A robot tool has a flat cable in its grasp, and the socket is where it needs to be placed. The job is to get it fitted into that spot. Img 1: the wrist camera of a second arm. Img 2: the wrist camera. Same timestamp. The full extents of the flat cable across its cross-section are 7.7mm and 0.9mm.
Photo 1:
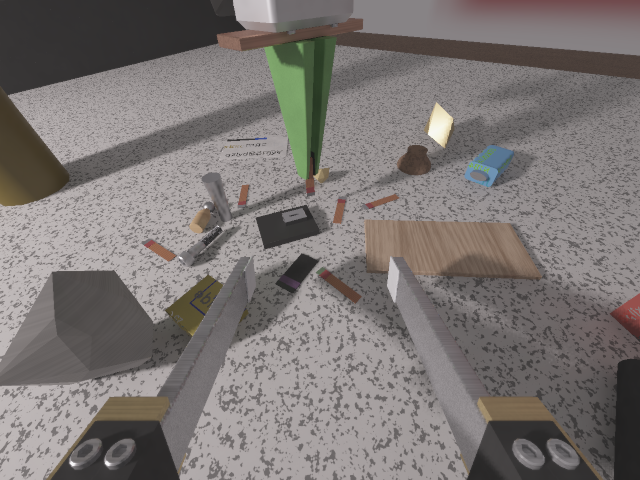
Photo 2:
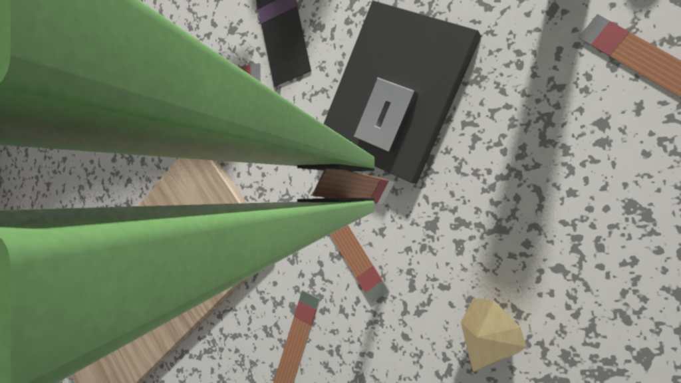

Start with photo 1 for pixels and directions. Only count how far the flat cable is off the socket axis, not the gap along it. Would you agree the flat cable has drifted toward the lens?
No
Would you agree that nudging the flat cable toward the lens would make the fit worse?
No
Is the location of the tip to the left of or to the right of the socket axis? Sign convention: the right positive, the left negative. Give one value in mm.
17.6
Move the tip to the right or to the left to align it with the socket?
left
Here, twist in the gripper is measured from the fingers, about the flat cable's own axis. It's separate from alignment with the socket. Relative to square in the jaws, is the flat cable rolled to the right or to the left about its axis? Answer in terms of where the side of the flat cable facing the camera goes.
left
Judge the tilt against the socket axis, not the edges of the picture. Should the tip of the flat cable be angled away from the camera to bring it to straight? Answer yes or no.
no
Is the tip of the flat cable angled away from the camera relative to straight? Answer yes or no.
yes
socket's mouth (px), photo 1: x=294, y=214
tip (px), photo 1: x=311, y=195
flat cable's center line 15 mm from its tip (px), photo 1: x=309, y=182
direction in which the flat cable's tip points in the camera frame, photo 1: [0.05, 0.66, 0.75]
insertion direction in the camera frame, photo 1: [0.04, 0.69, 0.72]
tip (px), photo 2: x=387, y=192
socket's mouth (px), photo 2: x=382, y=113
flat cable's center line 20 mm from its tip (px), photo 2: x=358, y=187
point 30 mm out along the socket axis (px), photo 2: x=340, y=93
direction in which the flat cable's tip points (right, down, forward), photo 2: [0.47, 0.07, 0.88]
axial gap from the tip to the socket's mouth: 5.7 mm
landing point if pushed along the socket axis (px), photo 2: x=393, y=193
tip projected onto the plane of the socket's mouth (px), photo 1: x=311, y=200
